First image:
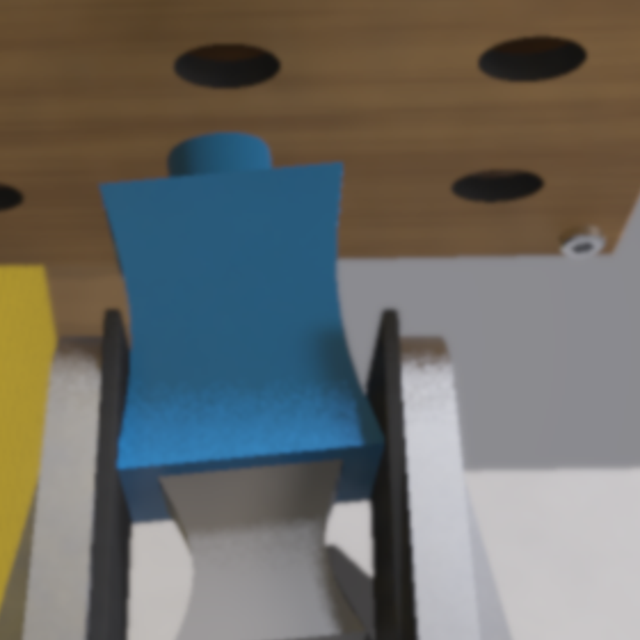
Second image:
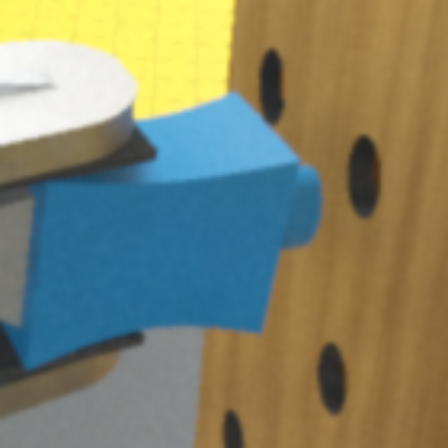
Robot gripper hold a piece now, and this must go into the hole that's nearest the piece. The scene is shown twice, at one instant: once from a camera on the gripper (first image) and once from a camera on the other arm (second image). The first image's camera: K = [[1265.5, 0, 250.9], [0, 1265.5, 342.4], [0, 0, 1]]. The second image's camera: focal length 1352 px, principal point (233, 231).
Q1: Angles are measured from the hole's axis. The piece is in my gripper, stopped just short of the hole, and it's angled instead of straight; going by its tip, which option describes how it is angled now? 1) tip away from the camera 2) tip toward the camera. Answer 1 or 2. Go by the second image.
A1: 1
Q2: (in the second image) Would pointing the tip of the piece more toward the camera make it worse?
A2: No
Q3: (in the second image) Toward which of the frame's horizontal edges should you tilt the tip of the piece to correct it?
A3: Toward the top edge
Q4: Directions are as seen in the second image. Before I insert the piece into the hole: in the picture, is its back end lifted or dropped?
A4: Lifted
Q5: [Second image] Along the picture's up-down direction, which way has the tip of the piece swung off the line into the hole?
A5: Downward
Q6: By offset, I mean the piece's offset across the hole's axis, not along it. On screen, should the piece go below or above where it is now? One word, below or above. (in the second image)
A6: above
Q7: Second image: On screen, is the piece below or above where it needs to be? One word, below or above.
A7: below
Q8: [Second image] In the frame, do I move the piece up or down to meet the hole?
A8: up
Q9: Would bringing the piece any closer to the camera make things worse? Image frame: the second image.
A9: Yes
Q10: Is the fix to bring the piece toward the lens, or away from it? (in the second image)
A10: Away from the lens, 1.2 mm.
